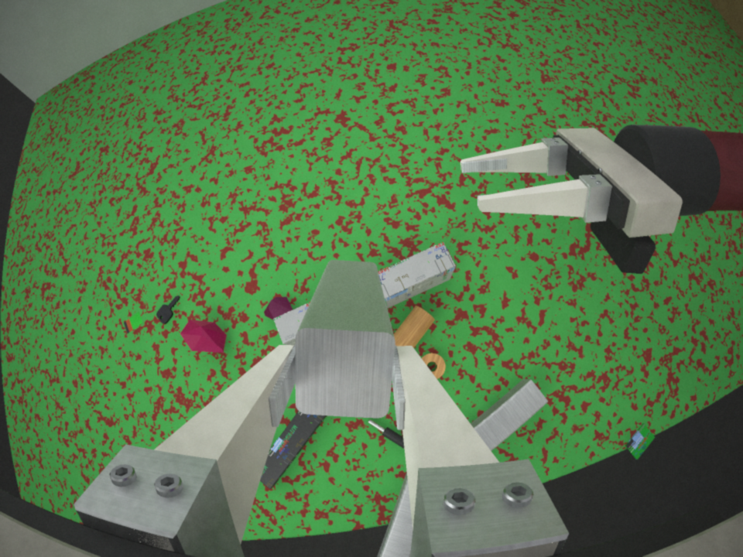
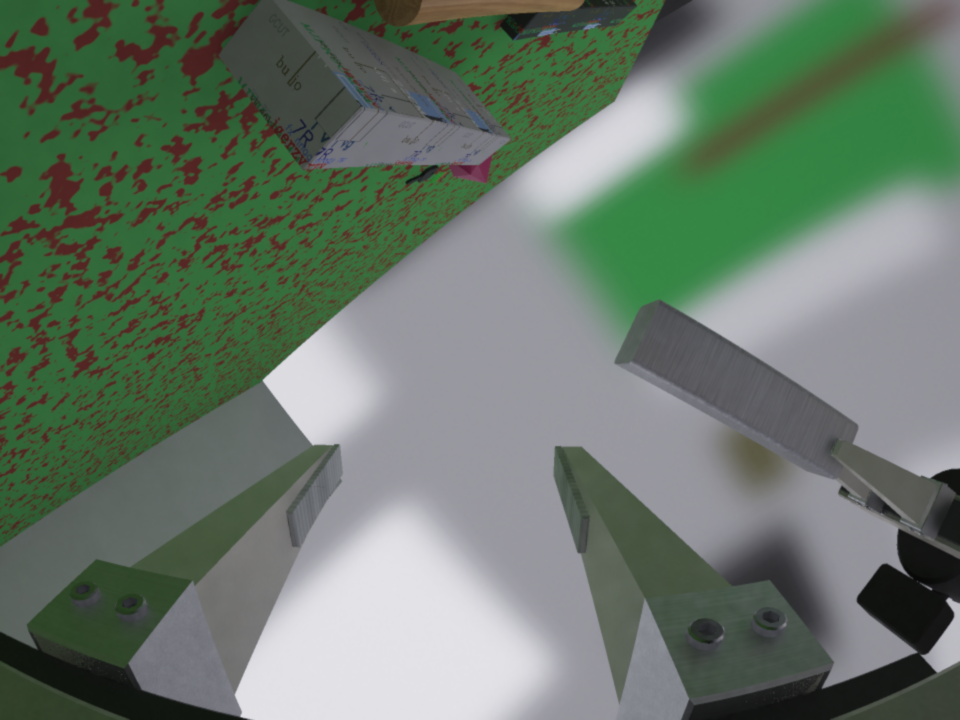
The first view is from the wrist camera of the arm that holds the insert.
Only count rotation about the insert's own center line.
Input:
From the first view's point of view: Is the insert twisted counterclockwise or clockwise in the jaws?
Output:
clockwise
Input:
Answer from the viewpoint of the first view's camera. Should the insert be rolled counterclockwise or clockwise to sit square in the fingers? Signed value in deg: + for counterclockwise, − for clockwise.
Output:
+4
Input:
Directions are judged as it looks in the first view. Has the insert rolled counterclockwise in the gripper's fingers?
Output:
no
